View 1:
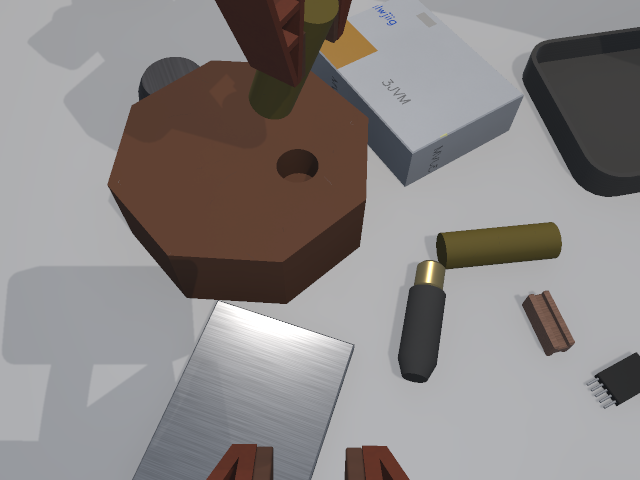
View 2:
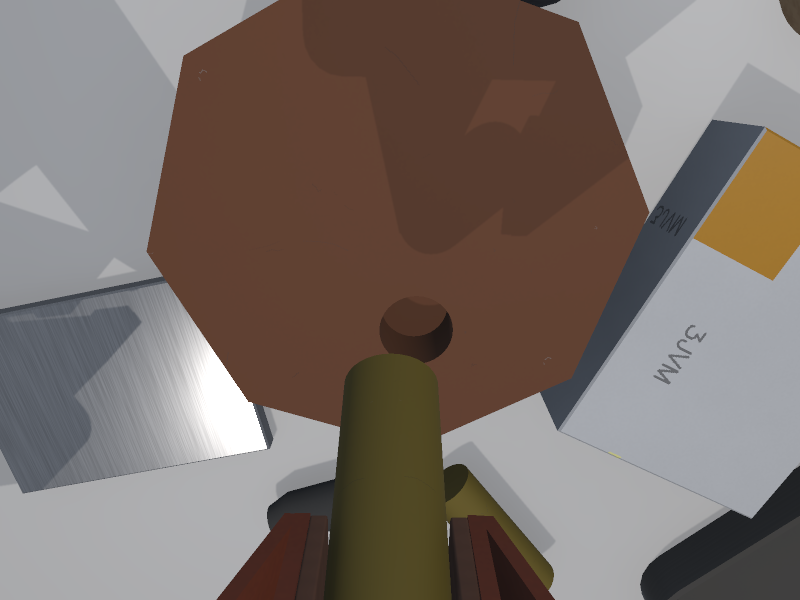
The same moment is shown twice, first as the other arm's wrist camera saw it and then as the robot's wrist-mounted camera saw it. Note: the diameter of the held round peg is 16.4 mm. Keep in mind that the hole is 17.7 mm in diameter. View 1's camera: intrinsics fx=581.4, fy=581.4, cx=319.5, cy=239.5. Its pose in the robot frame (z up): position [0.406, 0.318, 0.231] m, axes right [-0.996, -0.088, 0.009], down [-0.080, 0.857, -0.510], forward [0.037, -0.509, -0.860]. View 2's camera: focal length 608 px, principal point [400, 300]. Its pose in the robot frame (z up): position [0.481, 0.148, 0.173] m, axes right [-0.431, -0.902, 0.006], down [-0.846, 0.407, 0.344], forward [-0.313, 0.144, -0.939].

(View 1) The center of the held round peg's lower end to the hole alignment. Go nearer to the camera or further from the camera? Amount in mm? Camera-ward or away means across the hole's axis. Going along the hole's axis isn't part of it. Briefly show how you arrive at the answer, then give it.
View 1: tip at [271, 99], hole at [297, 165]
View 2: tip at [391, 387], hole at [416, 330]
Let g be the gap along the axis, d the offset away from view 1's camera, and s the offset to the right in view 1
s ≈ -8.4 mm
In view 1 it looks 23.7 mm out along the axis: 0.62 g + 0.79 d + 0.02 s = 23.7
In view 2 it looks 9.5 mm out along the axis: 0.39 g - 0.47 d + 0.79 s = 9.5
Solving: g = 40.0 mm, d = -1.2 mm
=> Further, 1.2 mm
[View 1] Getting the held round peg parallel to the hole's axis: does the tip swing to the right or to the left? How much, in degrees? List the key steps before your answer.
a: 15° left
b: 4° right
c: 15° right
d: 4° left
Tip at [271, 99]
30 mm back along its center line: [292, 46]
If it were straight, that would be at [265, 30]
The difference has a component of 25.8 px to the right
At about 3.22 px/mm, that's 25.8 / 3.22 = 8.0 mm
Its rear end leans asin(8.0 / 30) = 15° that way, so its tip points to the left
=> c
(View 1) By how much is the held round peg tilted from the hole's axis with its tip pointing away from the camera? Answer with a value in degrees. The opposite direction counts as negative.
+12
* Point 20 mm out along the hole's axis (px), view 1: [296, 133]
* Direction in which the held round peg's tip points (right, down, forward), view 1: [-0.29, 0.33, 0.90]
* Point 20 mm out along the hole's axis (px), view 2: [419, 368]
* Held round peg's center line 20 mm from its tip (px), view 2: [389, 487]
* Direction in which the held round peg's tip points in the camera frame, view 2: [0.00, -0.64, 0.77]
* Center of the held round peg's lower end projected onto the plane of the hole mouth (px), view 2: [392, 306]
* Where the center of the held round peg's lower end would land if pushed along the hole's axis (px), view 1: [277, 168]
